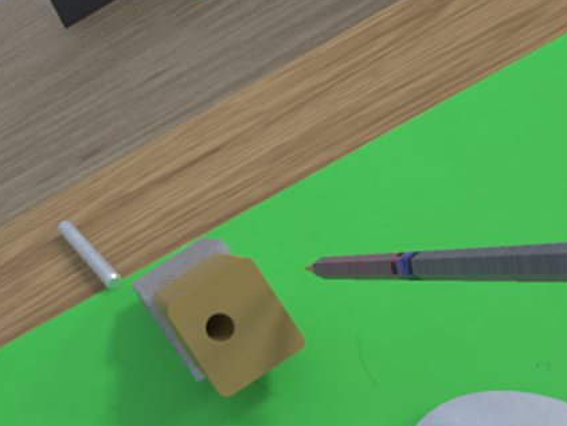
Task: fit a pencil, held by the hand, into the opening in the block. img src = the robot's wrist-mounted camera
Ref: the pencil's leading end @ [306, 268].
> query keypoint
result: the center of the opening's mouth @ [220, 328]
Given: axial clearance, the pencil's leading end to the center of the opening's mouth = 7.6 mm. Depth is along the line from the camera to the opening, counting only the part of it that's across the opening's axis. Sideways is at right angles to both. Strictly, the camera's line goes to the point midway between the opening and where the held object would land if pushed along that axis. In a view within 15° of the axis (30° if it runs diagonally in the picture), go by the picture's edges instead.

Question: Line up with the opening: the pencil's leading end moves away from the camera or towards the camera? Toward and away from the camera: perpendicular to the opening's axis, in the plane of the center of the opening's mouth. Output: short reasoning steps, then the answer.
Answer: Leading end at [306, 268], opening at [220, 328]
Gap along the axis ≈ 7.6 mm
Pushed straight in, it lands at [297, 266]
Its miss has a component of 50.7 px away from the camera
Scale that way ≈ 2.92 px/mm
Offset = 50.7 / 2.92 = 17.4 mm
So: towards
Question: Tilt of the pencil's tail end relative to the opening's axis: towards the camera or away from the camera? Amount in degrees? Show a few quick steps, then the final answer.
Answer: Leading end at [306, 268]
50 mm back along its center line: [411, 266]
If it were straight, that would be at [391, 284]
The difference has a component of 12.9 px away from the camera
At about 4.14 px/mm, that's 12.9 / 4.14 = 3.1 mm
Its tail end leans asin(3.1 / 50) = 4° that way, so its leading end points towards the camera
So: 4 deg away
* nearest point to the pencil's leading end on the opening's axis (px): [226, 332]
